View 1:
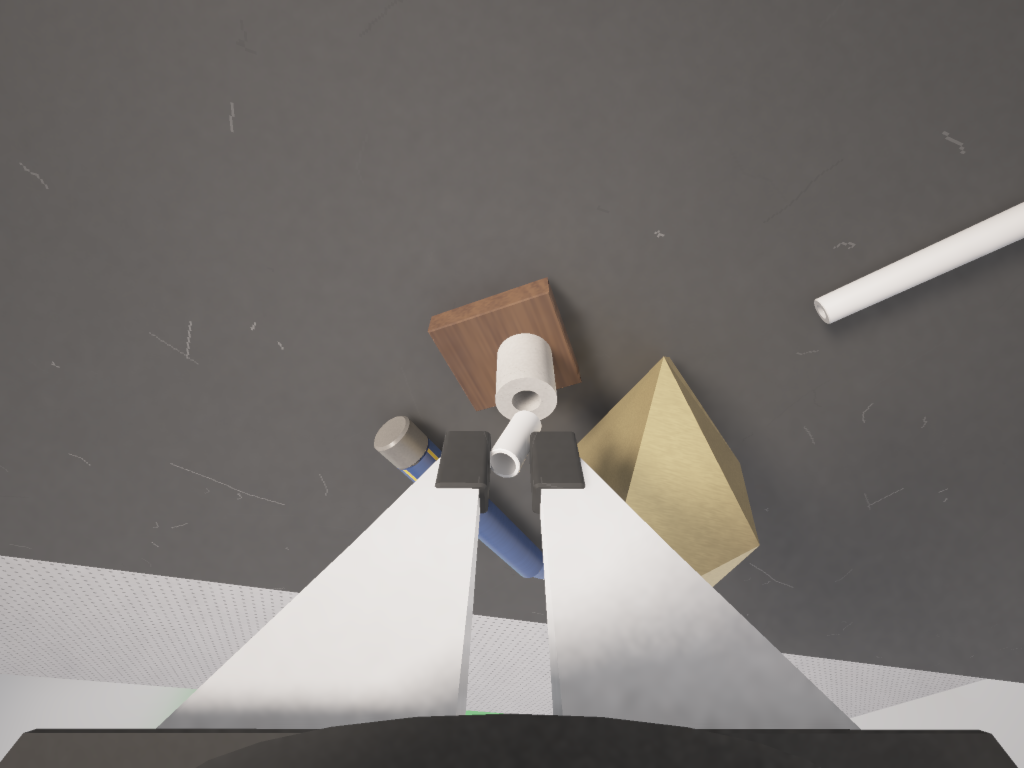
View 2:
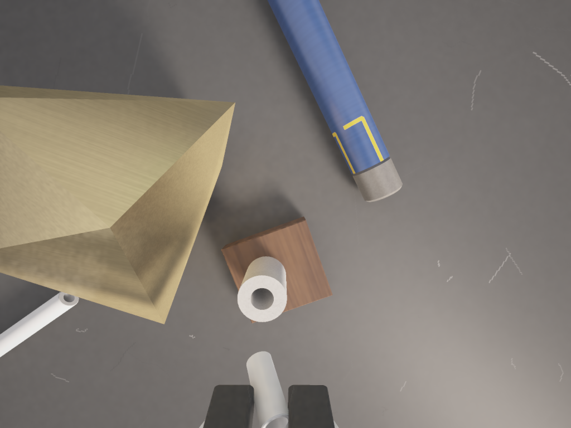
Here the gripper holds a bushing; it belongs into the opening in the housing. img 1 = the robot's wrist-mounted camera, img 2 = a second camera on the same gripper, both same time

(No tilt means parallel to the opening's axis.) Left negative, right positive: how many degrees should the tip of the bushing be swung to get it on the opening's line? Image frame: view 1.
-18°
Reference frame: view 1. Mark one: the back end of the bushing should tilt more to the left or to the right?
right
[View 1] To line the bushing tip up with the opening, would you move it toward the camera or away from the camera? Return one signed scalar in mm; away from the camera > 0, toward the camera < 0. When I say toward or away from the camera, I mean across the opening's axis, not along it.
9
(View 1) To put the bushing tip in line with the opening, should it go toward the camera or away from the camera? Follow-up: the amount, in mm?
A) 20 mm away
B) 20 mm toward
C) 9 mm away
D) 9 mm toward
C
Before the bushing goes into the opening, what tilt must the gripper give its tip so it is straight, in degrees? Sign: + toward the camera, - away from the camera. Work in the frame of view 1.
+15°
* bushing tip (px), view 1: x=526, y=423
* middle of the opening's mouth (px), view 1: x=526, y=401
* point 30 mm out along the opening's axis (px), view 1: x=529, y=490
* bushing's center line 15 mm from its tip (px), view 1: x=505, y=460
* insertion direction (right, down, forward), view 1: [0.00, -0.65, 0.76]
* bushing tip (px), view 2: x=258, y=361
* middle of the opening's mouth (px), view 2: x=262, y=299
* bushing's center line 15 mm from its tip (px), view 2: x=274, y=419
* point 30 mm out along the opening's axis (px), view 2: x=251, y=363
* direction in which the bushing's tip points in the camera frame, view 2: [-0.34, -0.35, 0.87]
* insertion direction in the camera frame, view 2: [-0.01, -0.13, 0.99]
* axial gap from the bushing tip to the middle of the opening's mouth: 18 mm
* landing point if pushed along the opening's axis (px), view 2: x=263, y=323
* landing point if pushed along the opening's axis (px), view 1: x=524, y=375
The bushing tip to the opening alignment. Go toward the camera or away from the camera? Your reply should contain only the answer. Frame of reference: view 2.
toward
